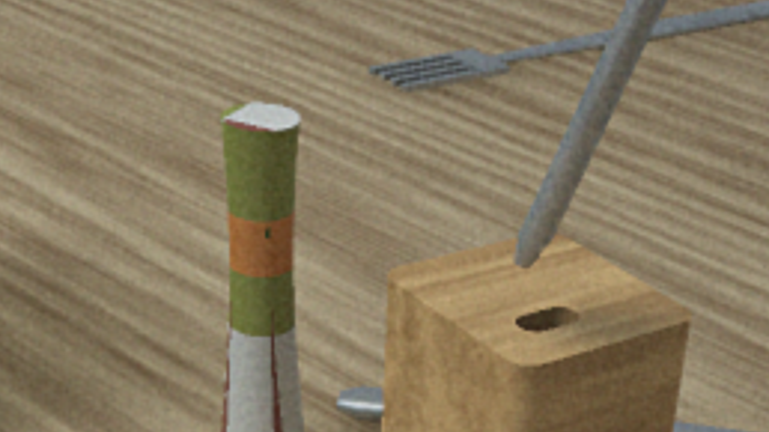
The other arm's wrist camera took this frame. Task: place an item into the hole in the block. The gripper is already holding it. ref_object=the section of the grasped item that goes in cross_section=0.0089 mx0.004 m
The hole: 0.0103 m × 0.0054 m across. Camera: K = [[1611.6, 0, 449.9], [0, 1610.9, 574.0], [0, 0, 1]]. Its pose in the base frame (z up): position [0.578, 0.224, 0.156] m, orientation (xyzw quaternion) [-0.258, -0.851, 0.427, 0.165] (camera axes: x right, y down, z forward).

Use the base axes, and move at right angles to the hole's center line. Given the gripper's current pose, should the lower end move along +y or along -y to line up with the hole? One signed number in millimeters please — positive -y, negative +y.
-0.9
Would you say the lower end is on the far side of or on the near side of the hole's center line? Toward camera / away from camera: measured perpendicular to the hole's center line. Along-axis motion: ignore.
Near side
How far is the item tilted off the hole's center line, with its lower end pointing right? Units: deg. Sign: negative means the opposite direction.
-19
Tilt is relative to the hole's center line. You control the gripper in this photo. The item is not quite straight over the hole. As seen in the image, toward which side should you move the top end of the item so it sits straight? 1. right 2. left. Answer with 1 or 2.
2
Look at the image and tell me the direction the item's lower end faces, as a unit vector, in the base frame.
[0.29, -0.17, -0.94]
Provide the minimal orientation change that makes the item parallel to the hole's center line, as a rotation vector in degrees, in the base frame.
[10, 17, 0]
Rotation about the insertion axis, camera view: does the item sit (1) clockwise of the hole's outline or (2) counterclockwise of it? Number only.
2
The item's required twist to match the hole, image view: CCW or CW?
CW
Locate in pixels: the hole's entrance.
[547, 319]
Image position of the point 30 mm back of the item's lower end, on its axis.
[620, 56]
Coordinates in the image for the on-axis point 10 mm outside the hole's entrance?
[554, 253]
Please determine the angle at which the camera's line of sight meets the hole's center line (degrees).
64°
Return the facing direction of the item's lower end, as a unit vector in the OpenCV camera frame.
[-0.39, 0.77, 0.51]
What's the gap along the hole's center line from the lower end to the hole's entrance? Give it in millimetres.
9.5 mm
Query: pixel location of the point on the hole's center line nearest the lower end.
[554, 257]
